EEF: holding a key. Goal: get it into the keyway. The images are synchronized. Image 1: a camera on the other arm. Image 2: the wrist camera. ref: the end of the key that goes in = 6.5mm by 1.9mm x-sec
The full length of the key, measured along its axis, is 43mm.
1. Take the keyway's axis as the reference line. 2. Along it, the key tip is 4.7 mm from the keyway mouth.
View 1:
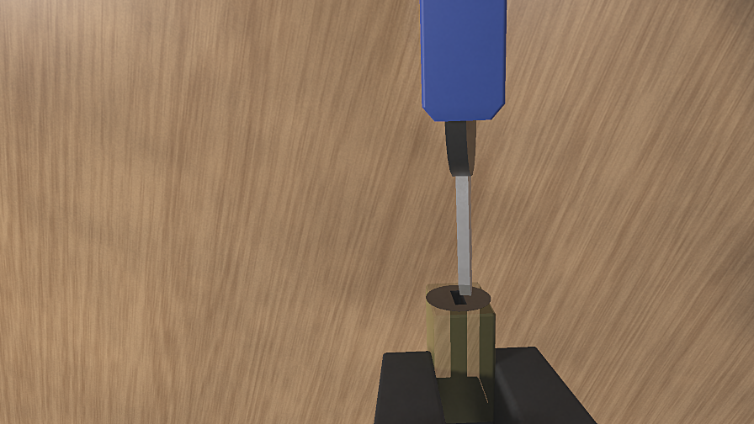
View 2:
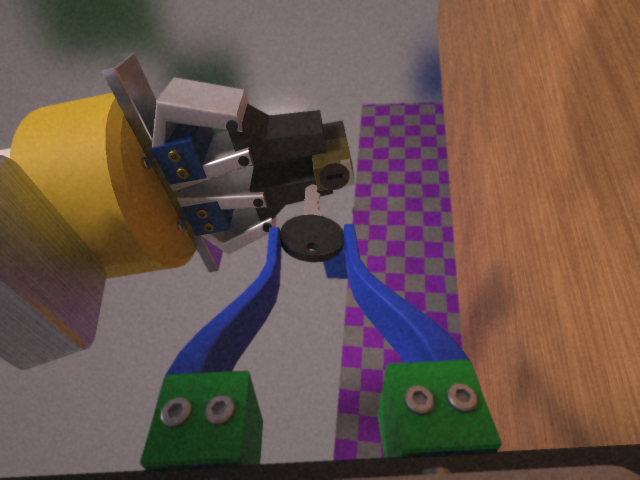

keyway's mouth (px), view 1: (458, 297)
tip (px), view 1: (466, 292)
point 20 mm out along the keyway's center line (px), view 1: (457, 196)
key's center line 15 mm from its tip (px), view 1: (464, 210)
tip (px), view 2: (313, 186)
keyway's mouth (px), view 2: (334, 176)
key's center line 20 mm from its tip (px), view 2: (312, 216)
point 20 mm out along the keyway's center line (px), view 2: (338, 205)
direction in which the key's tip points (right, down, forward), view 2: [0.01, -0.65, 0.76]
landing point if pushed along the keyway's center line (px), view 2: (313, 180)
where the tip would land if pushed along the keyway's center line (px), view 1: (466, 317)
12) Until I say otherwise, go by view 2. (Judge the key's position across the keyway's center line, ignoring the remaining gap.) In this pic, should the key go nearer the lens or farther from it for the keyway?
Nearer
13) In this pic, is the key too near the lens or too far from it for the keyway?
Too far
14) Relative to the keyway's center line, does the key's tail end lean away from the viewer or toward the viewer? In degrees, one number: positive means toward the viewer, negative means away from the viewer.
1.3
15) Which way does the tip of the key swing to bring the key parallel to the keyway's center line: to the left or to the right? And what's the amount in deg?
2.6° left
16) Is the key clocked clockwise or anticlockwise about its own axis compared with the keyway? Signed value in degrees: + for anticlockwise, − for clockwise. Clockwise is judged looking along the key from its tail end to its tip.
-14.9
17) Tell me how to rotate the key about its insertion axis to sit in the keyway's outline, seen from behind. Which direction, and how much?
Counterclockwise, 14.9 degrees
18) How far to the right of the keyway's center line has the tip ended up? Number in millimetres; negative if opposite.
-8.8
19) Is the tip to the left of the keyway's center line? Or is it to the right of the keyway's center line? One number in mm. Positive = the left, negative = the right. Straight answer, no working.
8.8
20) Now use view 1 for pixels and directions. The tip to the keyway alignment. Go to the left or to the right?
left
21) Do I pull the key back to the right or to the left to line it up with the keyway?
left
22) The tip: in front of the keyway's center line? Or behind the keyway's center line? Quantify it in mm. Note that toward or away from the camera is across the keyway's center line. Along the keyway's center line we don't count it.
8.7 mm in front
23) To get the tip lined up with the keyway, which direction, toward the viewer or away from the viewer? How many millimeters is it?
8.7 mm away
